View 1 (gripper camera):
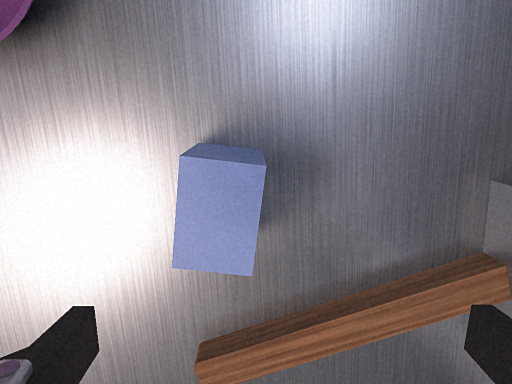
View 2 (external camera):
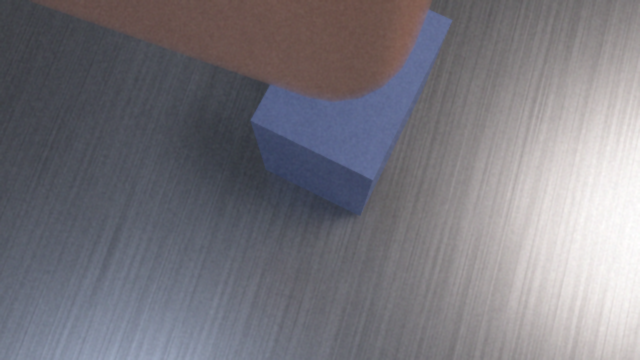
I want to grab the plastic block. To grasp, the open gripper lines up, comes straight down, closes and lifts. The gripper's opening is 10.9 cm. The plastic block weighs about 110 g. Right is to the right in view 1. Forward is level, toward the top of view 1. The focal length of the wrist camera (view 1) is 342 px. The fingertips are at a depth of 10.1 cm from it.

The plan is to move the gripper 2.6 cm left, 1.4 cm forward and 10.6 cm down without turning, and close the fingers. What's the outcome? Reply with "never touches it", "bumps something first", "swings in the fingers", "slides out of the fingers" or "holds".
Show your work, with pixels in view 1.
Open fingertips: (128, 193) and (316, 193)
Their height above the table: 1.6 cm
Way in: clear.
The fingers overlap it by 4.2 cm from their tips.
Width at the pads: 4.1 cm
Once gripped, the pads press on it about 10° from head-on.
Weight: about 110 g
Center of mass: (222, 202), 0.2 cm horizontally from the middle of where it's gripped
The pads can hold that.
Answer: holds

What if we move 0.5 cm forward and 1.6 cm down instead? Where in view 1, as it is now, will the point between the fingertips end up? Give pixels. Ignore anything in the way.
(279, 284)

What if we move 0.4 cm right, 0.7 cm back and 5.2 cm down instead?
(280, 268)

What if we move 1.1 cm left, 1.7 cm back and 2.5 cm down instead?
(248, 324)

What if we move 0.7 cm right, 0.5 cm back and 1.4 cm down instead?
(300, 314)

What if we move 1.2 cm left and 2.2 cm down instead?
(243, 290)

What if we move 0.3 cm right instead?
(294, 328)
